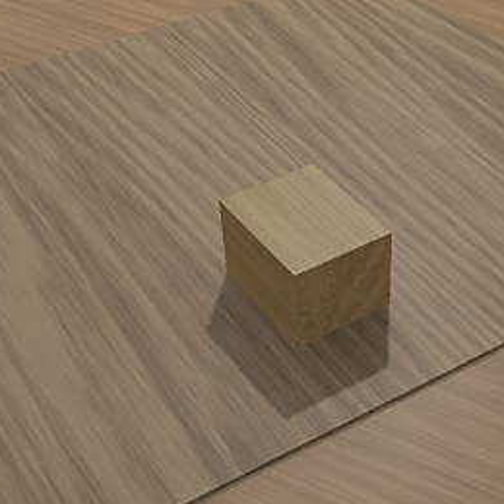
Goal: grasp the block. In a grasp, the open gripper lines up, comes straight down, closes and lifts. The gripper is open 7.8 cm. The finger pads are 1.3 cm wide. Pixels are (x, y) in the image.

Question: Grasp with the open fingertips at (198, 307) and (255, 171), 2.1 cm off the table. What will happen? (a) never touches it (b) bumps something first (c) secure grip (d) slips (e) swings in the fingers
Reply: d
